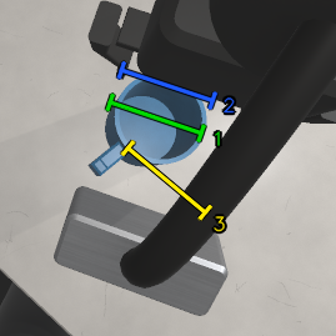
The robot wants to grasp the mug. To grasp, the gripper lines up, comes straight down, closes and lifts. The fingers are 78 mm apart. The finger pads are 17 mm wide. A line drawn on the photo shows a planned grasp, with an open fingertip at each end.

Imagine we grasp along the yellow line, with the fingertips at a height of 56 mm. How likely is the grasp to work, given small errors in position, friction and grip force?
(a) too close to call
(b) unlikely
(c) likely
b
